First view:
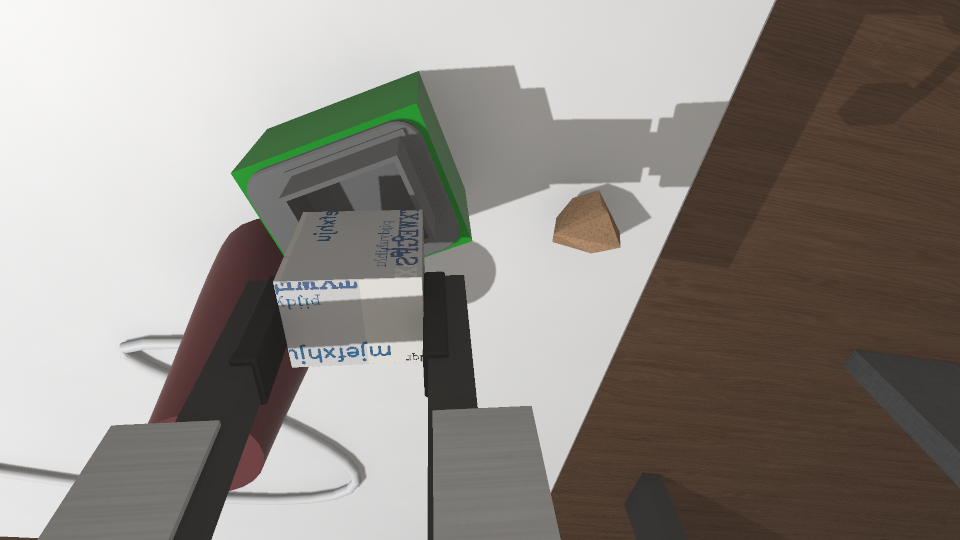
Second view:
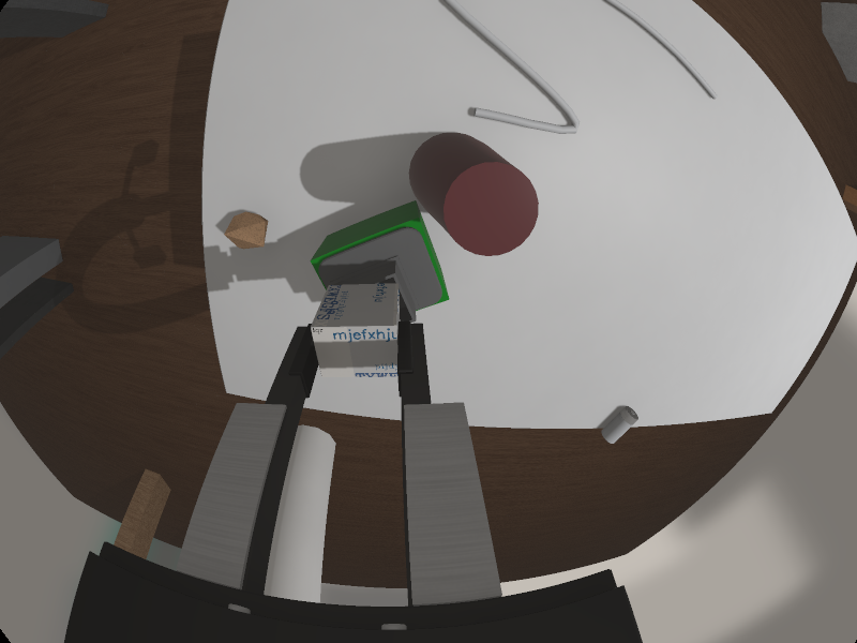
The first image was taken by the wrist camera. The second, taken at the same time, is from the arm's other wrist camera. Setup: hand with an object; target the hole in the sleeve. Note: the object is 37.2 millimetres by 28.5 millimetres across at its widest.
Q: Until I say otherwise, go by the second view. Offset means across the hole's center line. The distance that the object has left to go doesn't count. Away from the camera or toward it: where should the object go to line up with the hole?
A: Away from it
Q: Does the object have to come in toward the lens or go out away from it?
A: out
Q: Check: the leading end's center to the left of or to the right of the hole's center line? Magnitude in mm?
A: 4.2 mm left
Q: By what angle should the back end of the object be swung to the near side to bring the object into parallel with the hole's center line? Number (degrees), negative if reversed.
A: 0
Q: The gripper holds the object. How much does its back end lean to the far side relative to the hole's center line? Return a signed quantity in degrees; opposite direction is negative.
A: 0
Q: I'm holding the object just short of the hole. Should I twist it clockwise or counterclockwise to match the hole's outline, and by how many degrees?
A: Counterclockwise, 20 degrees.
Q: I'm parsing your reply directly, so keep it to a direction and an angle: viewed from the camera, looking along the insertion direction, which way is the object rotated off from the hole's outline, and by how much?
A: clockwise 20°
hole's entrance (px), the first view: [359, 220]
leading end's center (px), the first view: [367, 249]
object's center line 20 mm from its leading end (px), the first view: [361, 282]
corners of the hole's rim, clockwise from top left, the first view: [286, 201], [394, 161], [429, 237], [328, 272]
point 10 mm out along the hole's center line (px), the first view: [356, 234]
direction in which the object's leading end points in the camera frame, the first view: [-0.09, -0.53, 0.84]
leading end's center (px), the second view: [365, 307]
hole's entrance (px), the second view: [372, 309]
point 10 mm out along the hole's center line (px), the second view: [371, 319]
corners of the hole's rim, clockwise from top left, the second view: [331, 300], [393, 276], [412, 319], [354, 339]
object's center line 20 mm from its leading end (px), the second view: [361, 328]
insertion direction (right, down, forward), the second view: [-0.08, -0.53, 0.84]
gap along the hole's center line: 8.6 mm
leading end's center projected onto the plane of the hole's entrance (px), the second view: [366, 300]
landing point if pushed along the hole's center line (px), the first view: [370, 237]
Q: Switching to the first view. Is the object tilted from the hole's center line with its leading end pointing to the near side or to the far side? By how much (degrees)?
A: 0°
